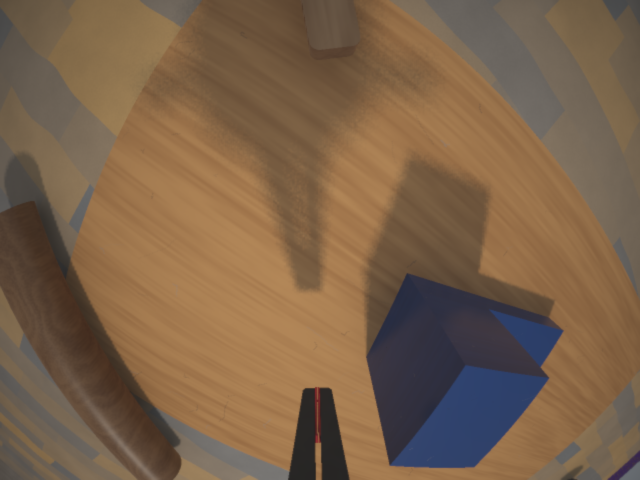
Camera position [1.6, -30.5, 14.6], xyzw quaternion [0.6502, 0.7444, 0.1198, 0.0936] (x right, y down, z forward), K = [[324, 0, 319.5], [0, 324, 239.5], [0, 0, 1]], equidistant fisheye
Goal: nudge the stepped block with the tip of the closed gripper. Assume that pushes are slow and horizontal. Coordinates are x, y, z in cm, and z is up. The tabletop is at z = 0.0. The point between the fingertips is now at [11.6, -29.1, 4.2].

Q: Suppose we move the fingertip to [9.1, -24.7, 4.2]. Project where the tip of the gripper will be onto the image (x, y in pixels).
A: [428, 352]

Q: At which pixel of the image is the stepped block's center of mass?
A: [461, 363]

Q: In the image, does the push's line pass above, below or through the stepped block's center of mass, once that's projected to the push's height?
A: Above it

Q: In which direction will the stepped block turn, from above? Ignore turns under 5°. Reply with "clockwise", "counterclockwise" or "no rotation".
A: clockwise

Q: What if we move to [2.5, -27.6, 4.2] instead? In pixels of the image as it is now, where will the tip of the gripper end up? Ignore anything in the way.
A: [400, 181]

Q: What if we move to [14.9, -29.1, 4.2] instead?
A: [308, 435]
